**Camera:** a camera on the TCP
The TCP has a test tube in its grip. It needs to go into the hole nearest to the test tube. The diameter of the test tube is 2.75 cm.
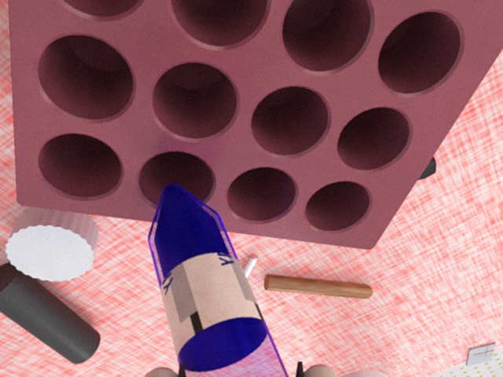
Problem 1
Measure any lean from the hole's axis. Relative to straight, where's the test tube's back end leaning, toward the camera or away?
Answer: It's leaning away from the camera.
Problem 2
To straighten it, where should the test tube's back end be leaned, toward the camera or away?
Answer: It should be leaned toward the camera.
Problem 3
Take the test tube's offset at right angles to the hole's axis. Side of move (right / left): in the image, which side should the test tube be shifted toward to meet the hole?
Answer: Right
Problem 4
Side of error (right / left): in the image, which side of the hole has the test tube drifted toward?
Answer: Left
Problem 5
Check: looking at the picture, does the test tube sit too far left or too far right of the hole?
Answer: Too far left
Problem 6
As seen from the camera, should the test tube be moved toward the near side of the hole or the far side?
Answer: near
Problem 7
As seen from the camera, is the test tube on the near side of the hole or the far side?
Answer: far
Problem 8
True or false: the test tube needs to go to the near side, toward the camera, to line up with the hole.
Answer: True
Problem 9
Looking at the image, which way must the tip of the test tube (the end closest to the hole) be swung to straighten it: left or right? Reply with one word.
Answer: right
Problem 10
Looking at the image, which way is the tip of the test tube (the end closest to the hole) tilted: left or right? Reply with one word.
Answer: left
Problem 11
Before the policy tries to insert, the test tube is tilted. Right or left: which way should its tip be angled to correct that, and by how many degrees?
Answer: Right, 14 degrees
